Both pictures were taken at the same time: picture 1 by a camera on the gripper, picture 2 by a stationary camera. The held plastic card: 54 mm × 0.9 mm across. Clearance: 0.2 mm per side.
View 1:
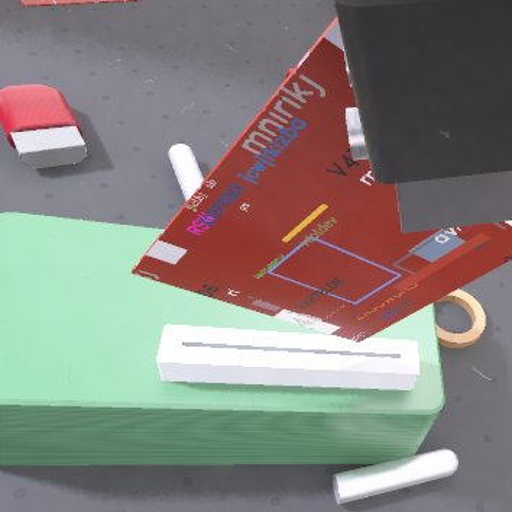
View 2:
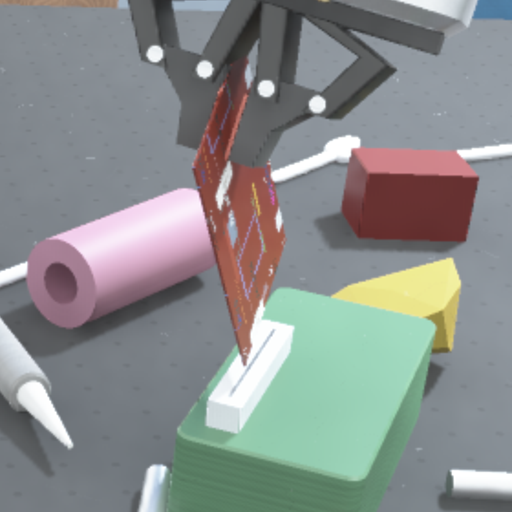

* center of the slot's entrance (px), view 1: [298, 350]
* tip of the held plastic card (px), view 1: [260, 311]
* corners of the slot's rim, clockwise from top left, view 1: [187, 341], [398, 354], [398, 358], [186, 346]
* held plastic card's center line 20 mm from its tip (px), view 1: [306, 277]
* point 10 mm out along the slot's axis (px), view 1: [301, 328]
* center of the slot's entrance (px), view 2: [252, 361]
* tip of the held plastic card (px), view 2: [265, 302]
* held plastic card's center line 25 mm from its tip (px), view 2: [252, 248]
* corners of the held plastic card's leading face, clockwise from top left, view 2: [282, 243], [285, 243], [246, 364], [244, 363]
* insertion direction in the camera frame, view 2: [-0.07, 0.88, 0.48]
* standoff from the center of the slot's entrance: 16.8 mm
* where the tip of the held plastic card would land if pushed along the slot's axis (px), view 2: [258, 349]
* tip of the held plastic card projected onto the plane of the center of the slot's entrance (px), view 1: [259, 351]
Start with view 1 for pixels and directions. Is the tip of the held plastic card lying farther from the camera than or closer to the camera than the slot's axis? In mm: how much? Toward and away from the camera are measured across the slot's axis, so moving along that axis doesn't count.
0.8 mm closer
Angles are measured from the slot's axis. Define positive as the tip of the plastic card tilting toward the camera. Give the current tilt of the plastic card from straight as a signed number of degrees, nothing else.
-10.6
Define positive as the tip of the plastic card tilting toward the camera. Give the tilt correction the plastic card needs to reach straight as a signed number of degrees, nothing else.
10.6
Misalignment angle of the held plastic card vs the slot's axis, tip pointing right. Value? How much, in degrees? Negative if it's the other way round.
-26.6
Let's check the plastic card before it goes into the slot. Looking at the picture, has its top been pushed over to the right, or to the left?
Right
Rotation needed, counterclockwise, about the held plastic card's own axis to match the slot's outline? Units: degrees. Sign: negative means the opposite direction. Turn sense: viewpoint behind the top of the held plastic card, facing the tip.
-1.2
